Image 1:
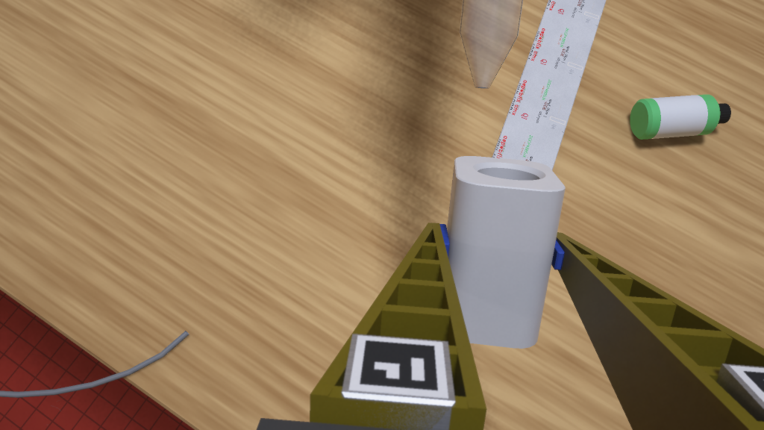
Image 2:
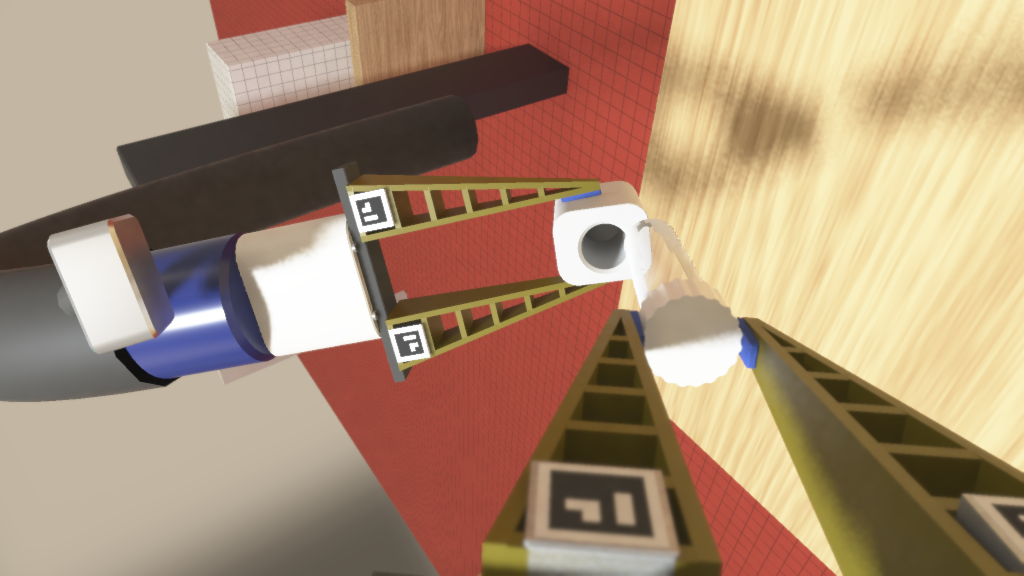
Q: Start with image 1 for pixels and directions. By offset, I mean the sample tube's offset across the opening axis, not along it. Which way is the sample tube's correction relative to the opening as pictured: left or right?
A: Right

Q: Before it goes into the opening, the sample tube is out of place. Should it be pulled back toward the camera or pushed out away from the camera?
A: Pulled back

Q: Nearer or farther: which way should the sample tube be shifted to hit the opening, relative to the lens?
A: Nearer

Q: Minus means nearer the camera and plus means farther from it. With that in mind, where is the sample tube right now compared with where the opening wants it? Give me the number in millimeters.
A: +14 mm
